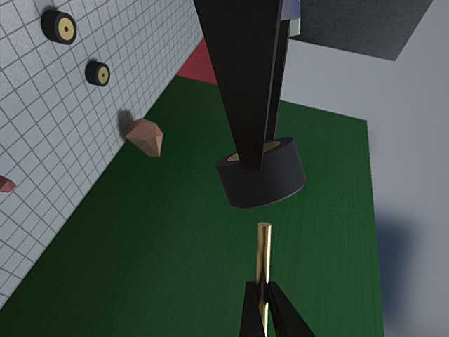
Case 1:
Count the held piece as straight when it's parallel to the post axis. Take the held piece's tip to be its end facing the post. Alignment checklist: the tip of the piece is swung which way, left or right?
right
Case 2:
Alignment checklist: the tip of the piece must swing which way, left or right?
left
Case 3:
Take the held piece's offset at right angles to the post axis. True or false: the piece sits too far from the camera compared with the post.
True
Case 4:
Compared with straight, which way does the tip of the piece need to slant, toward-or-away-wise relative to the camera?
Toward the camera
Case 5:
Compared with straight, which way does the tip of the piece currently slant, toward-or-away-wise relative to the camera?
Away from the camera
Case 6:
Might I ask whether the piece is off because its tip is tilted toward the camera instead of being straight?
No
